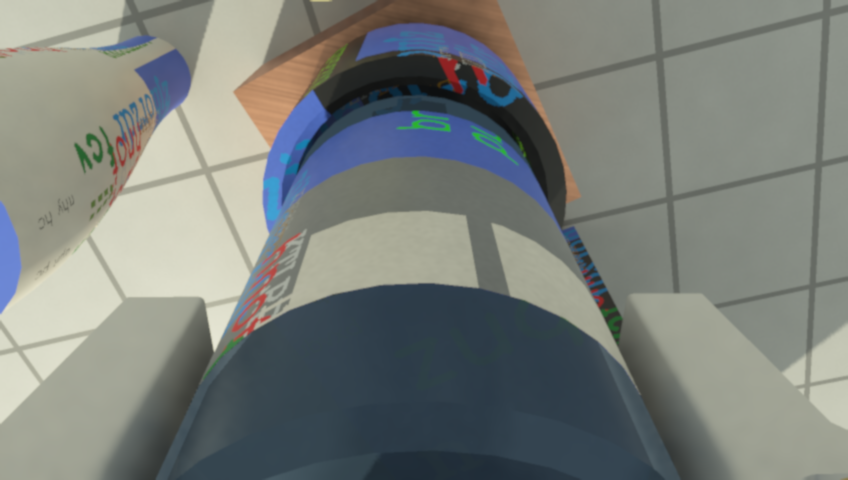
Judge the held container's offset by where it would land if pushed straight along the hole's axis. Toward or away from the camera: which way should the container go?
Away from the camera

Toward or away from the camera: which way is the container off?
Toward the camera

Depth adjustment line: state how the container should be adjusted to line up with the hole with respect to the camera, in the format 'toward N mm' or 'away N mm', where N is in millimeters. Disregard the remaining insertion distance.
away 1 mm
